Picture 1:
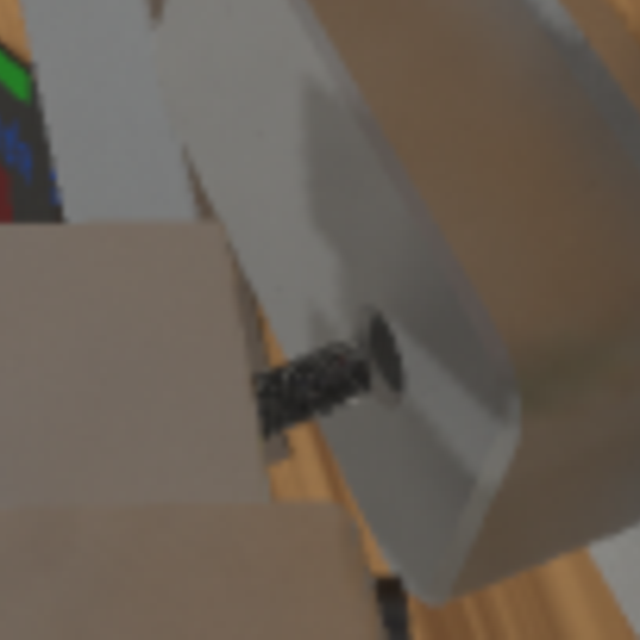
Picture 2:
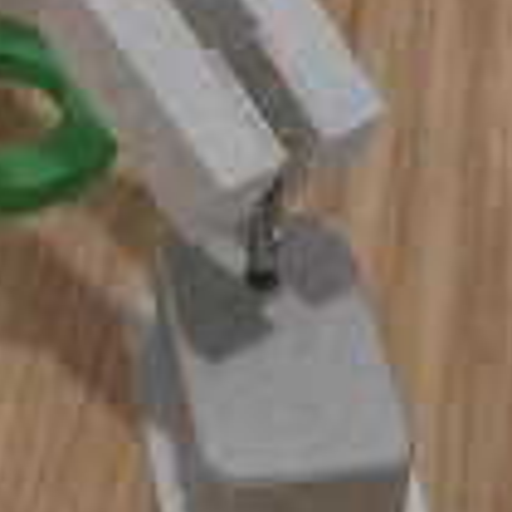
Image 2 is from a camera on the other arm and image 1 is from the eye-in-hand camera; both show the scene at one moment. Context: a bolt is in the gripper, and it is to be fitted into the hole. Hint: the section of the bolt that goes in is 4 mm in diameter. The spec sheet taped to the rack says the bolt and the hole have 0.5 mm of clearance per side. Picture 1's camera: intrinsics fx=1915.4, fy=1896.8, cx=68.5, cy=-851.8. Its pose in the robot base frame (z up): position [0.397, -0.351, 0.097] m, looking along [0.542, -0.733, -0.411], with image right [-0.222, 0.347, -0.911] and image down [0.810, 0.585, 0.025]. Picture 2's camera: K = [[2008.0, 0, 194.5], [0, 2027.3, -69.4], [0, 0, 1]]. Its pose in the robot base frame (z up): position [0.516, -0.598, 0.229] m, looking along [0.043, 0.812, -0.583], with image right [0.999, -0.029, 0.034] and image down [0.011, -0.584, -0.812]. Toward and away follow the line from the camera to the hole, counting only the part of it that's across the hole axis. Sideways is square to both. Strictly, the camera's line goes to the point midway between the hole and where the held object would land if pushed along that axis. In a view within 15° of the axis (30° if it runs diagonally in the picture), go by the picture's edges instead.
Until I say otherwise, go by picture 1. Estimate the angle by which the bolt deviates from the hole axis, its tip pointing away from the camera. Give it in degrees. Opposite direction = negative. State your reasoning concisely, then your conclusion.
Tip at (358, 367)
10 mm back along its center line: (239, 415)
If it were straight, that would be at (237, 408)
The difference has a component of 0.1 px nearer to the camera
At about 5.68 px/mm, that's 0.1 / 5.68 = 0.0 mm
Its back end leans asin(0.0 / 10) = 0° that way
Final answer: 0
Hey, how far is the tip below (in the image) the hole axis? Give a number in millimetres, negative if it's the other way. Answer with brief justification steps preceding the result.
Tip at (358, 367), hole at (378, 356)
Gap along the axis ≈ 1.9 mm
Pushed straight in, it lands at (381, 359)
Its miss has a component of 4.4 px toward the bottom of the picture
Scale that way ≈ 16.38 px/mm
Offset = 4.4 / 16.38 = 0.3 mm
Final answer: 0.3
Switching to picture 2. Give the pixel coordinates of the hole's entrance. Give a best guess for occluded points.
(262, 272)
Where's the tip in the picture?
(261, 261)
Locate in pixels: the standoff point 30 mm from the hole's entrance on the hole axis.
(274, 111)
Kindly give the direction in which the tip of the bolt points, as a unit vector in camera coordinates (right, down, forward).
[-0.04, 0.84, 0.55]
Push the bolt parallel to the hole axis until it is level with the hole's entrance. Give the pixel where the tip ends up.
(260, 271)
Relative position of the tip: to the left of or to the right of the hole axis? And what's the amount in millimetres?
left, 0.3 mm
